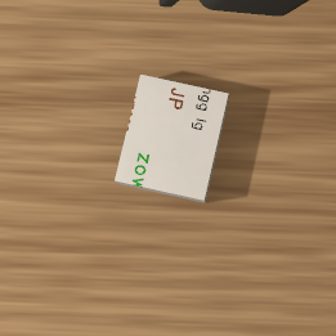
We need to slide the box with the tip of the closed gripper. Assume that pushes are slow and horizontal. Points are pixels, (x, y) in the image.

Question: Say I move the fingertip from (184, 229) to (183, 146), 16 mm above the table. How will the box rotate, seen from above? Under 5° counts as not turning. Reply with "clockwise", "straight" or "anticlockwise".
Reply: anticlockwise
